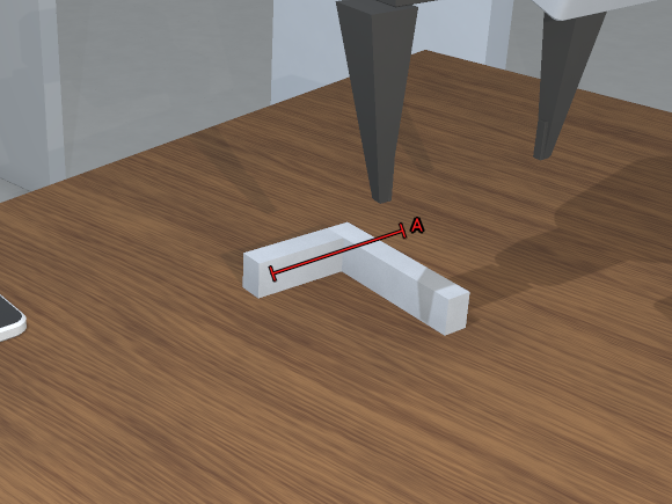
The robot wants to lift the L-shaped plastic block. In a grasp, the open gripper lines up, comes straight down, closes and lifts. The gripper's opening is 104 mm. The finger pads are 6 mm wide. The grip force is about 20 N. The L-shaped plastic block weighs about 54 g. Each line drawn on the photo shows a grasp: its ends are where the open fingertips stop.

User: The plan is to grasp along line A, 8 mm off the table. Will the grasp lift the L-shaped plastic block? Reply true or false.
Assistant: false
